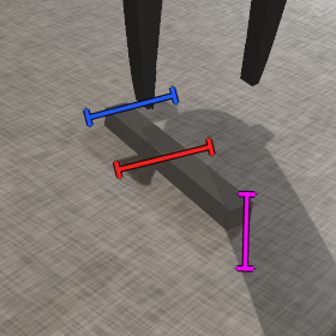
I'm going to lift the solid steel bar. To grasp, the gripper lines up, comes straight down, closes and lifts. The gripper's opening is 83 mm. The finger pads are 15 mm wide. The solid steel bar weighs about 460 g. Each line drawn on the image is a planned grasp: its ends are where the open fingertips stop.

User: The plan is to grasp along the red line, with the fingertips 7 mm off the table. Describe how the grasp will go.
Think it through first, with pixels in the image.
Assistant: Open fingertips: (117, 169) and (210, 146)
Way in: clear.
The fingers overlap it by 11 mm from their tips.
Width at the pads: 21 mm
Once gripped, the pads press on it head-on.
Weight: about 460 g
Center of mass: (171, 159), 7 mm horizontally from the middle of where it's gripped
The pads can hold that.
Answer: It's held firmly, and lifts cleanly.
